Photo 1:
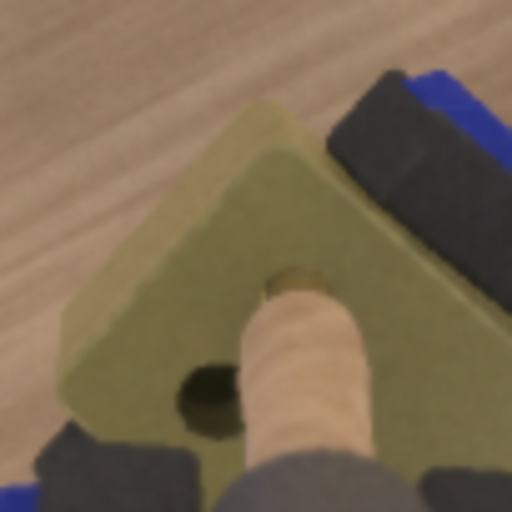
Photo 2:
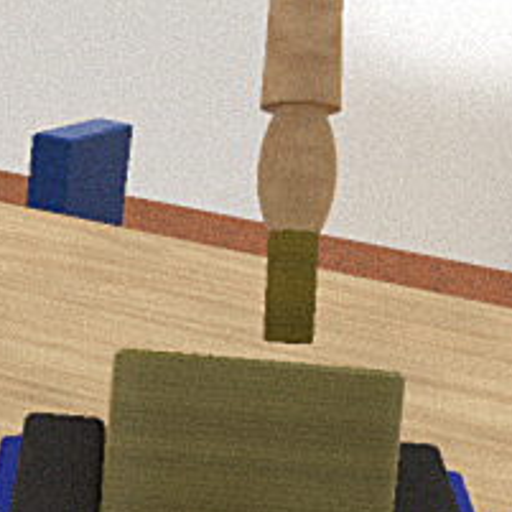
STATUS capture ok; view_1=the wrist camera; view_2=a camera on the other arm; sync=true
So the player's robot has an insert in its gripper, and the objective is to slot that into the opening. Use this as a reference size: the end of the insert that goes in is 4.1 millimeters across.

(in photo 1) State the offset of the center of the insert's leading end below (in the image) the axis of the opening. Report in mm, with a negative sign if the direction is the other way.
-6.4
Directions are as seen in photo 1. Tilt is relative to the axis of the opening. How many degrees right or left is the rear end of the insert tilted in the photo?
3° left.
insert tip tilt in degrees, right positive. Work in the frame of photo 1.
3
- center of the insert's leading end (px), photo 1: (297, 300)
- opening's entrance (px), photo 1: (218, 402)
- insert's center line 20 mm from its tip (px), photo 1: (304, 384)
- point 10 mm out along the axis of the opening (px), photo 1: (226, 447)
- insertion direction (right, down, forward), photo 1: [-0.04, -0.30, 0.95]
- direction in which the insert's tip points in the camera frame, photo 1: [0.01, -0.30, 0.96]
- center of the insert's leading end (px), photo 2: (288, 342)
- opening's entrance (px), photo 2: (192, 353)
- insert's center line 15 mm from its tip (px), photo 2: (297, 156)
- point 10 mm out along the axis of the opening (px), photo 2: (203, 228)
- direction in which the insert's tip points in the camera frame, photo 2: [-0.05, 1.00, 0.04]
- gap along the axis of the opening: 1.5 mm
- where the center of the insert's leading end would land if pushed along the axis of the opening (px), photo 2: (286, 361)
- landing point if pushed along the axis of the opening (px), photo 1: (295, 294)
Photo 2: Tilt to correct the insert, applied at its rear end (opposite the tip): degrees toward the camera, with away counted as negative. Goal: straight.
2°
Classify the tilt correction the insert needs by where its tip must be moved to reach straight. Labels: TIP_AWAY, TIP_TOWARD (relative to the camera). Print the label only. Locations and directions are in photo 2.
TIP_AWAY
